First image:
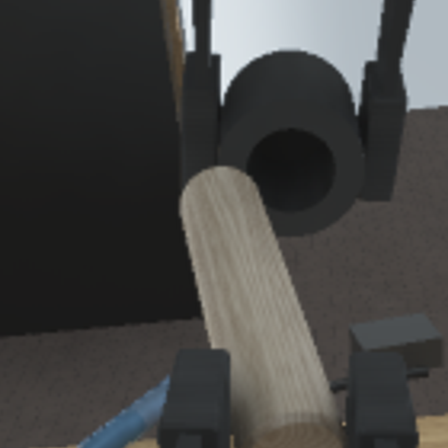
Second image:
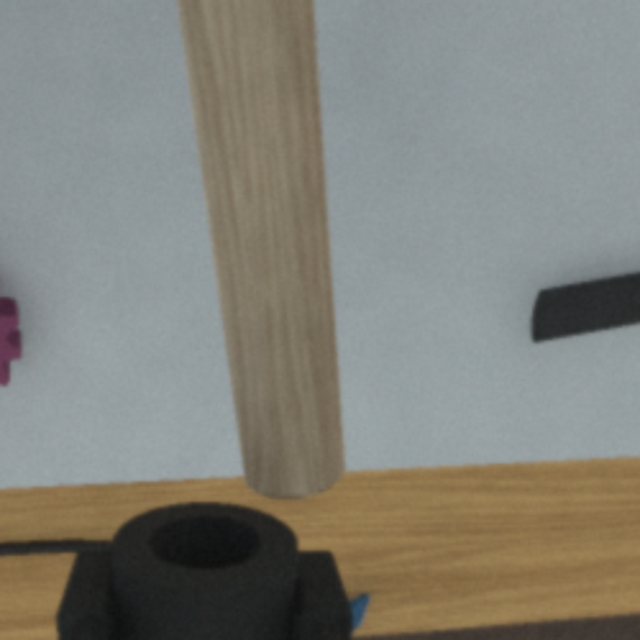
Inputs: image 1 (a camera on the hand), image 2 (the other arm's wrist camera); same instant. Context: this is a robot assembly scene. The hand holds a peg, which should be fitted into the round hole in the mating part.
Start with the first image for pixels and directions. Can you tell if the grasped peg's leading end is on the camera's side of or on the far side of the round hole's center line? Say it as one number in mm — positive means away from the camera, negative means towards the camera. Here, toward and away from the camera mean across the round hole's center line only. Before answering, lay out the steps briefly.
The first image: leading end at (219, 202), round hole at (290, 171)
The second image: leading end at (295, 479), round hole at (205, 541)
Let g be the gap along the axis, d the offset away from the first image's camera, and s the offset to the right in the first image
s ≈ -15.2 mm
In the first image it looks 5.2 mm out along the axis: 0.44 g + 0.9 d + 0.07 s = 5.2
In the second image it looks 10.4 mm out along the axis: 0.89 g + 0.46 d - 0.02 s = 10.4
Solving: g = 10.4 mm, d = 1.9 mm
=> +1.9

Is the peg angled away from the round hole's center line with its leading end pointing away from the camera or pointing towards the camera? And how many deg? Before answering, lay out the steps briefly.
If it were straight, the peg would be seen about 28° from end-on
It's seen about 27° from end-on
Its tail end leans 28 - 27 = 1° towards the camera, so its leading end points away from the camera
=> away, 1 deg

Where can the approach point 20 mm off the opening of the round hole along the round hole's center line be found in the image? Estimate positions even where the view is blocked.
(293, 216)

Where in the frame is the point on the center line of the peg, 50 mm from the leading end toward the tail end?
(257, 332)

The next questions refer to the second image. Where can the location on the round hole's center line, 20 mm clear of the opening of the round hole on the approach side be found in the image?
(205, 429)

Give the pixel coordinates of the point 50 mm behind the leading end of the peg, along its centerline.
(259, 140)

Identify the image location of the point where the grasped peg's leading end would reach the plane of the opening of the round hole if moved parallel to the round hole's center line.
(291, 534)

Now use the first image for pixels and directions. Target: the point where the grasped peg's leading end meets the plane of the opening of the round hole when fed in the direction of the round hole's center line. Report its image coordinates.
(220, 179)
